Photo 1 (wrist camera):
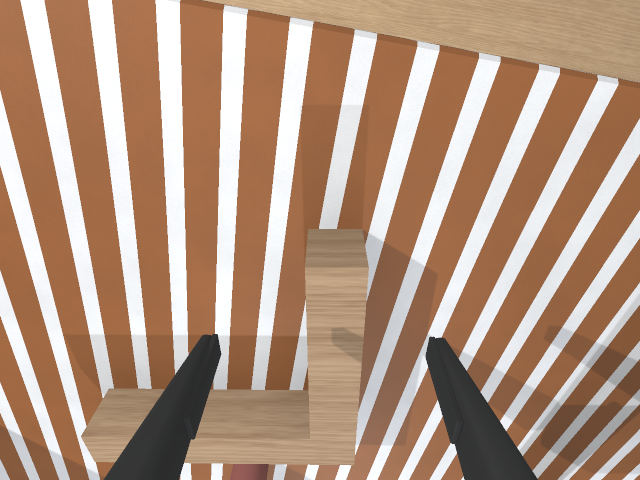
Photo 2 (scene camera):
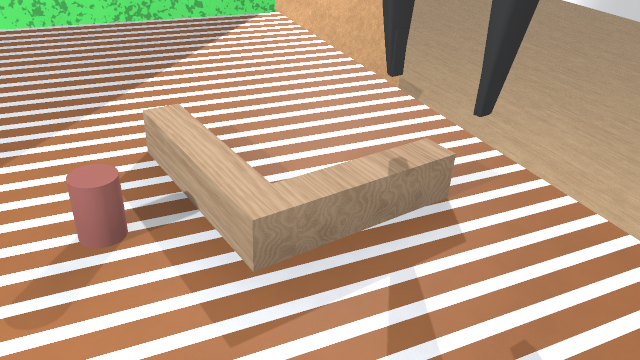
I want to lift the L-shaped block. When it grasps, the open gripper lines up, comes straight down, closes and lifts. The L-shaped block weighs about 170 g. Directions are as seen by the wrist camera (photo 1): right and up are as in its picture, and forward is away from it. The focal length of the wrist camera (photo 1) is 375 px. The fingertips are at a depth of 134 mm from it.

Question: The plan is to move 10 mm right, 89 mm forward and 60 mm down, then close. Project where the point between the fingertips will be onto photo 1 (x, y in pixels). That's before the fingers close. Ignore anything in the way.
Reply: [338, 403]

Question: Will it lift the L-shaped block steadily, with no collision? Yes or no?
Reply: Yes

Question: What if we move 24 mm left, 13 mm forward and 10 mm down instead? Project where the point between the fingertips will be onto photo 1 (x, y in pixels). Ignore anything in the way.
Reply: [262, 361]

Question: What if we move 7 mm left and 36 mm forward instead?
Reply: [307, 322]

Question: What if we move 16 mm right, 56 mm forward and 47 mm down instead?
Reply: [354, 406]

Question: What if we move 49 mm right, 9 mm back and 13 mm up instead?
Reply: [469, 312]

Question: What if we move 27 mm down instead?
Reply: [323, 420]

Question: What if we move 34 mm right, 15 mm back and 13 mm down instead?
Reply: [429, 398]

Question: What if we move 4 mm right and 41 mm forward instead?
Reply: [331, 320]
